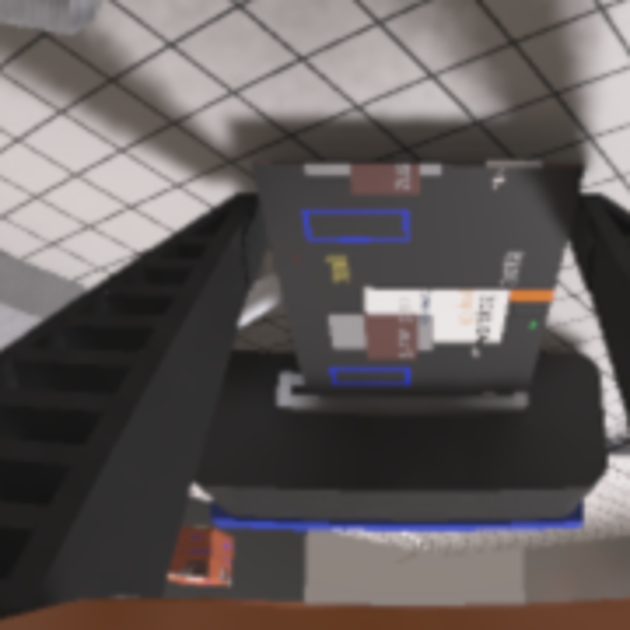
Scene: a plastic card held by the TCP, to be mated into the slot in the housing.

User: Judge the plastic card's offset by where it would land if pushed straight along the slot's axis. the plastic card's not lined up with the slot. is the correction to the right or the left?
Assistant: to the left
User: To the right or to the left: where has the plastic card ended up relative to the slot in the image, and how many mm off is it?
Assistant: To the right, 4 mm
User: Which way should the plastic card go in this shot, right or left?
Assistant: It should go left.
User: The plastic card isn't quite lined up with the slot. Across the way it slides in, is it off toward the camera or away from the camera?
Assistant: toward
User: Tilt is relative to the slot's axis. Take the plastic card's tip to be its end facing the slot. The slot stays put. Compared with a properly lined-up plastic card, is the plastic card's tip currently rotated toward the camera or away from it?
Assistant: The tip is rotated 6° toward the camera.
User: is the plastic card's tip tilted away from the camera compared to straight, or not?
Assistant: no
